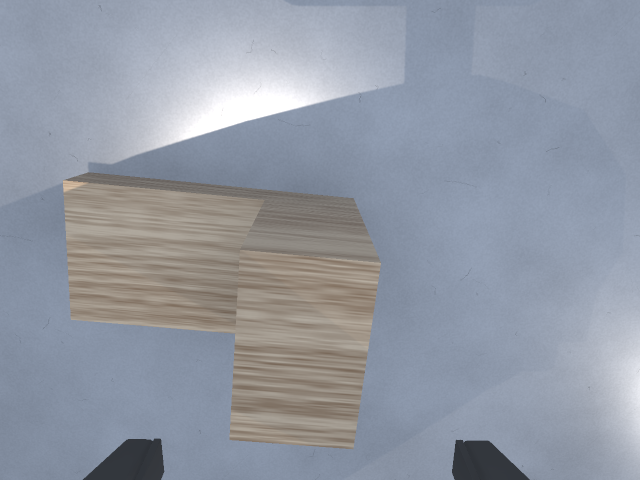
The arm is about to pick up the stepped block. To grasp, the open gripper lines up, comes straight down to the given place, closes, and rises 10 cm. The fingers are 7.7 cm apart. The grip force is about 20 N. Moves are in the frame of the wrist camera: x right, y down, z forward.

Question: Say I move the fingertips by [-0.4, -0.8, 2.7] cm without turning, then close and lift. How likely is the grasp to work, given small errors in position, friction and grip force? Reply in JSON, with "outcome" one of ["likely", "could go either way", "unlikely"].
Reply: {"outcome": "unlikely"}

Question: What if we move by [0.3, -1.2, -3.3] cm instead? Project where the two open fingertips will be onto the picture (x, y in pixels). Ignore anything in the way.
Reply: [120, 475] and [519, 476]

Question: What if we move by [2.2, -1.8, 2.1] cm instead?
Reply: [258, 365] and [504, 366]
